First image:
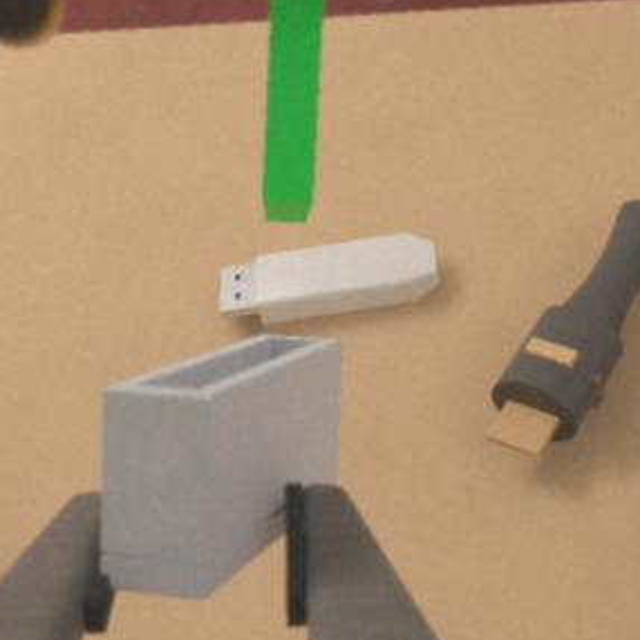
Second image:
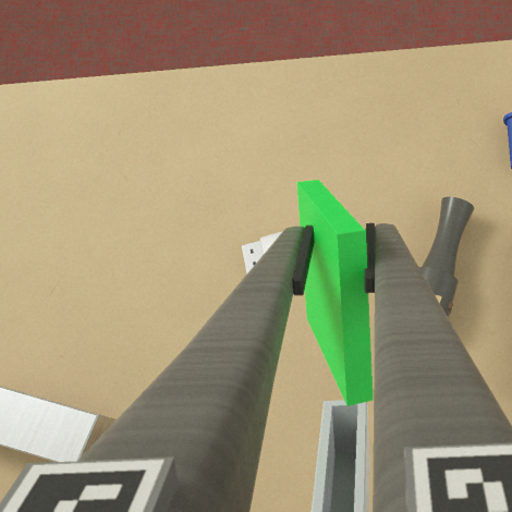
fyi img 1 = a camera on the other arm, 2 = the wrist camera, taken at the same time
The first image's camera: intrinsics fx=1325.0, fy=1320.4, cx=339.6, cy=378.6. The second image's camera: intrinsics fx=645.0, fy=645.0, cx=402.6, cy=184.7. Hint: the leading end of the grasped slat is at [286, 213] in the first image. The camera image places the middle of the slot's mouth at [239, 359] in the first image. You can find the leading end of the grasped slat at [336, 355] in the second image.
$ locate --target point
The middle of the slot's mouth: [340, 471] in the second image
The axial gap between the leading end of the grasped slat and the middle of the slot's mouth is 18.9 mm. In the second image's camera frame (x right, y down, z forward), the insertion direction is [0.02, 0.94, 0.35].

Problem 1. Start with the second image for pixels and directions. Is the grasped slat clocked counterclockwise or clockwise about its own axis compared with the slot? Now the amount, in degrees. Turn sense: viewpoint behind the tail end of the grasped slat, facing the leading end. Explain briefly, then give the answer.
Across its leading end, its midline runs from [324, 357] to [347, 353]
Matched to the slot, that would run from [324, 355] to [348, 354]
So it's rolled about 17° counterclockwise
So: Counterclockwise, 17°
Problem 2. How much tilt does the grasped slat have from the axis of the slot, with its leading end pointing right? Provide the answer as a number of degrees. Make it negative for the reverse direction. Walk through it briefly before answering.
Leading end at [336, 355]
30 mm back along its center line: [330, 257]
If it were straight, that would be at [330, 261]
The difference has a component of 0.1 px right
At about 3.72 px/mm, that's 0.1 / 3.72 = 0.0 mm
Its tail end leans asin(0.0 / 30) = 0° that way
So: 0
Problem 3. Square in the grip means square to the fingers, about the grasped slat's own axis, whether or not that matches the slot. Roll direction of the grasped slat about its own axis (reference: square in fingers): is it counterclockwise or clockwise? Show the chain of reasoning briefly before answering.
Across its leading end, its midline runs from [324, 357] to [347, 353]
Square in the fingers, that would run from [324, 355] to [348, 354]
So it's rolled about 17° counterclockwise
So: Counterclockwise
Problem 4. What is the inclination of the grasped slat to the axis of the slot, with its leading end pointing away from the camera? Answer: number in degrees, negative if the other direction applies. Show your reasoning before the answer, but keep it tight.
If it were straight, the grasped slat would be seen about 55° from end-on
It's seen about 60° from end-on
Its tail end leans 60 - 55 = 5° away from the camera, so its leading end points towards the camera
So: -5
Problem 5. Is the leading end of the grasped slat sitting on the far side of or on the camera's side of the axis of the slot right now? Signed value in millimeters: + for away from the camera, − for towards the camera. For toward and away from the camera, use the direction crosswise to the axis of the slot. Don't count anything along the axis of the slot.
24.1
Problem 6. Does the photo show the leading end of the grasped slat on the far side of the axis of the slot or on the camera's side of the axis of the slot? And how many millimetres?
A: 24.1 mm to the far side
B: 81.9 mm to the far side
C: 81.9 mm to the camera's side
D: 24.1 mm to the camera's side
A
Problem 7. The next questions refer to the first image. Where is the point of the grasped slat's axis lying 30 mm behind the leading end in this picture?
[296, 8]
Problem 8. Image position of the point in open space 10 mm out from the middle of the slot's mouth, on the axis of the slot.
[241, 284]
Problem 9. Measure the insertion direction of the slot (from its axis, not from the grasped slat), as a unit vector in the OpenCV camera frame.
[-0.03, 0.99, 0.15]
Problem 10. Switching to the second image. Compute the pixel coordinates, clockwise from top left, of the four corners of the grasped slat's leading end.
[306, 319], [327, 315], [373, 400], [347, 407]
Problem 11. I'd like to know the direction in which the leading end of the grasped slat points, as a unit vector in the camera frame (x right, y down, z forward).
[0.03, 0.96, 0.26]
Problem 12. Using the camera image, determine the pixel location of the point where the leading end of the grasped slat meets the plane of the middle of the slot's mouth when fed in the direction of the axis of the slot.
[339, 409]
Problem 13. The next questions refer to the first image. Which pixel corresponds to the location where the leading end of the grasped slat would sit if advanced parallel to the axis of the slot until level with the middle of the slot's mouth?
[283, 339]
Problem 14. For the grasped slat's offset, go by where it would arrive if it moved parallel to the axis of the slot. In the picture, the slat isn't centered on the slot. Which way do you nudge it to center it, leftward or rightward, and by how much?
Leftward, 6.0 mm
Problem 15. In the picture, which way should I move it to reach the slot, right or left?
left
